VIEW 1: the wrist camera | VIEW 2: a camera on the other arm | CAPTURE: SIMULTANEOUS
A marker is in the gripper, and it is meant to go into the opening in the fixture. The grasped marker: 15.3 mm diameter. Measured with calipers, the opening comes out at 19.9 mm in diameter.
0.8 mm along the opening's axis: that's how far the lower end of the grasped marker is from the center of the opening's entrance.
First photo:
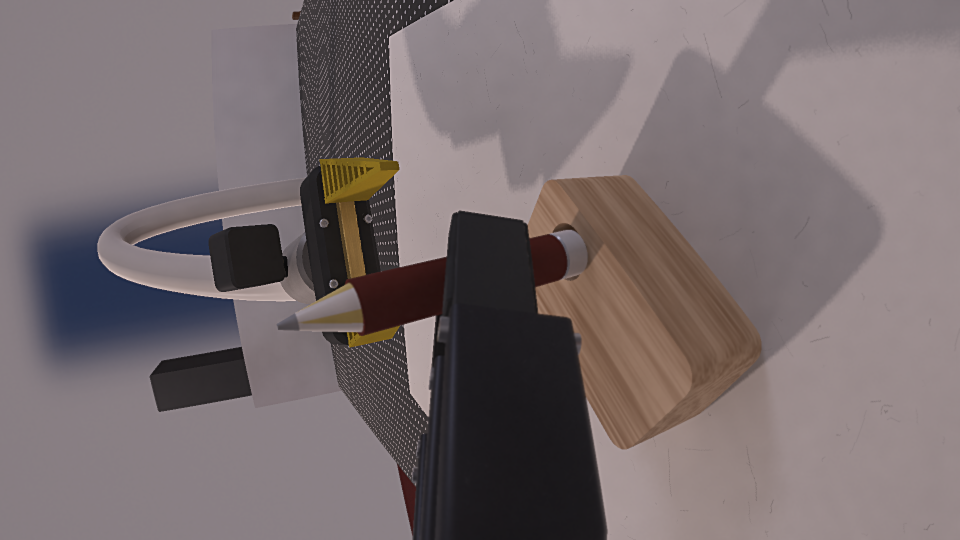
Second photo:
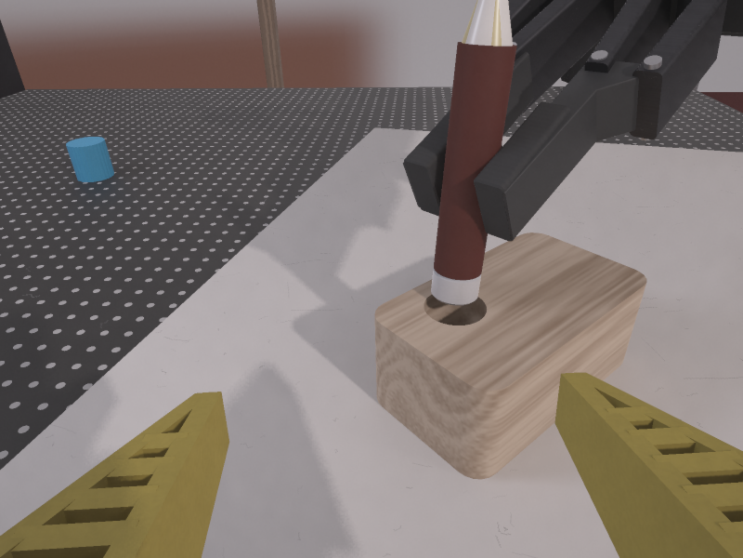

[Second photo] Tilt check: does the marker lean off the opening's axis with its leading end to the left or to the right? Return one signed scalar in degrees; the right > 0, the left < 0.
-3
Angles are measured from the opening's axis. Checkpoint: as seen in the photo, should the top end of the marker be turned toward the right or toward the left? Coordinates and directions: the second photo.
left
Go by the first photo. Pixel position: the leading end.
[574, 252]
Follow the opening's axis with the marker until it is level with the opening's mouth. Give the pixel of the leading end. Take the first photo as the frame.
[575, 251]
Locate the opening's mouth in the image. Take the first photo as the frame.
[566, 251]
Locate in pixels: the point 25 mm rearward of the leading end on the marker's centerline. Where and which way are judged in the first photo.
[512, 267]
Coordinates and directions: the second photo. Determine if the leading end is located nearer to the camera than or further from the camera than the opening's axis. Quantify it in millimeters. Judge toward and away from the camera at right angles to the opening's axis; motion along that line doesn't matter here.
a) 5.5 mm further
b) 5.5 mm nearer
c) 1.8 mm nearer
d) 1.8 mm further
a
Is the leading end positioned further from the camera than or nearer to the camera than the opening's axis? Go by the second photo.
Further
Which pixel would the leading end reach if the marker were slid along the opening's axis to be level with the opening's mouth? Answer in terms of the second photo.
[453, 297]
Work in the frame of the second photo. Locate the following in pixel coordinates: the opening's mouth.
[455, 306]
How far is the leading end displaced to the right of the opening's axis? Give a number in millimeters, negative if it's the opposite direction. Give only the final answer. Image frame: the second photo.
-0.6
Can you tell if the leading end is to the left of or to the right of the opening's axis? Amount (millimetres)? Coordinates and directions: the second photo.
0.6 mm left
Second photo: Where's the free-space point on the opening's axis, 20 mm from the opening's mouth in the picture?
[459, 251]
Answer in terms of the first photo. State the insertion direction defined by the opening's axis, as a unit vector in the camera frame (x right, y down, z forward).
[0.89, -0.15, 0.43]
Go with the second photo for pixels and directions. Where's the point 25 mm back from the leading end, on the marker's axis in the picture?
[463, 223]
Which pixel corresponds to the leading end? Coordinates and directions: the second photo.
[454, 295]
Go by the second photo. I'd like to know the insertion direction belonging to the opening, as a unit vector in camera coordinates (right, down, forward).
[0.02, 0.85, 0.52]
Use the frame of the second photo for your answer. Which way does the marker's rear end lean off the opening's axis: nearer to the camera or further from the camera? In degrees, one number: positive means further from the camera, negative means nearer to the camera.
+4
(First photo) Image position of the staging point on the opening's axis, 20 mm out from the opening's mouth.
[516, 260]
